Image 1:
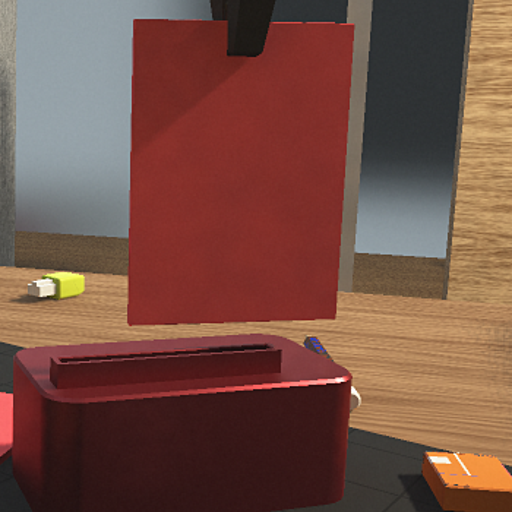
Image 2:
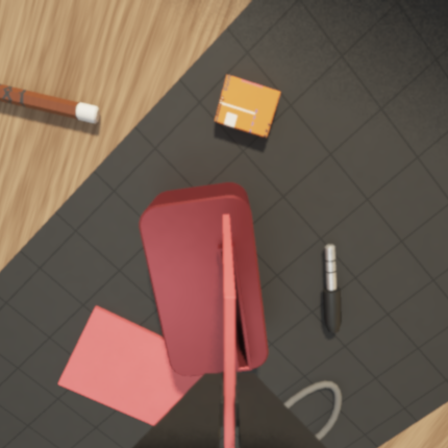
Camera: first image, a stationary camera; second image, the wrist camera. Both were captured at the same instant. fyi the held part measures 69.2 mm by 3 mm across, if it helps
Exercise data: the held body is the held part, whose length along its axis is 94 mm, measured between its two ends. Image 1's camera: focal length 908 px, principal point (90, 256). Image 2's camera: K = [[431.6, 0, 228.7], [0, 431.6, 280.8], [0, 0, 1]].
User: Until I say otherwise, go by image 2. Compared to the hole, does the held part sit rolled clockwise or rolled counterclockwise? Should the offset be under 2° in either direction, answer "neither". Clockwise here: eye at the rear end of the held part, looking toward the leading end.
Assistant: Clockwise

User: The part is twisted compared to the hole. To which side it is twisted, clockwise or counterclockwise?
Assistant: Clockwise

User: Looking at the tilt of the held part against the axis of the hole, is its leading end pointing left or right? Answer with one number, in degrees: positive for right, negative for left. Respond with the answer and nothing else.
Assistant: -1

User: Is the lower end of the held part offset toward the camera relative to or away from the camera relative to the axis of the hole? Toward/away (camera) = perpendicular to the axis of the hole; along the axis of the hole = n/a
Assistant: Toward

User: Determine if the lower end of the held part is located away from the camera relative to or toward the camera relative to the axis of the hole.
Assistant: Toward

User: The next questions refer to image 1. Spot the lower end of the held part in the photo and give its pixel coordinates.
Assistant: (232, 321)

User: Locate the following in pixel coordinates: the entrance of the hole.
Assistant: (168, 352)

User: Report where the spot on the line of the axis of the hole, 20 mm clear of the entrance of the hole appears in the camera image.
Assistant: (171, 291)

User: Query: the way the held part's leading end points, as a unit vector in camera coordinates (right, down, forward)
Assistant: [-0.01, 0.98, 0.19]

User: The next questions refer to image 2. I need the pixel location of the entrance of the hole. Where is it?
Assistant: (235, 313)

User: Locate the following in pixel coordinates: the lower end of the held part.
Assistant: (226, 281)

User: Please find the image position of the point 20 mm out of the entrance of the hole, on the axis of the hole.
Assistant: (236, 330)

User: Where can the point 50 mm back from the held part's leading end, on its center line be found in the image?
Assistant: (227, 328)

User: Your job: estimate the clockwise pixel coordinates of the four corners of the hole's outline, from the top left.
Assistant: (221, 252), (231, 250), (248, 367), (239, 368)

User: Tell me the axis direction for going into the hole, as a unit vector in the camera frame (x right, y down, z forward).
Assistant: [0.00, -0.37, 0.93]

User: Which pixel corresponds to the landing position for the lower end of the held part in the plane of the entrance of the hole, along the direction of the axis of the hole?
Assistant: (226, 275)

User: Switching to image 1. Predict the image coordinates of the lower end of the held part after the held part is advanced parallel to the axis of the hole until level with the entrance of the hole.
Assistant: (231, 347)

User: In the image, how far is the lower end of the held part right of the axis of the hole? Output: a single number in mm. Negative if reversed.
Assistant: 19.9

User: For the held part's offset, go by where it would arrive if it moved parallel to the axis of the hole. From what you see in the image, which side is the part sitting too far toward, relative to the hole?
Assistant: The right

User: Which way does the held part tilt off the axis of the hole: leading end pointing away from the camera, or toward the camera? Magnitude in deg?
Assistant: Away, 1°

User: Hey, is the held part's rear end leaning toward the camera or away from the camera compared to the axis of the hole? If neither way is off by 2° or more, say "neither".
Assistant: neither
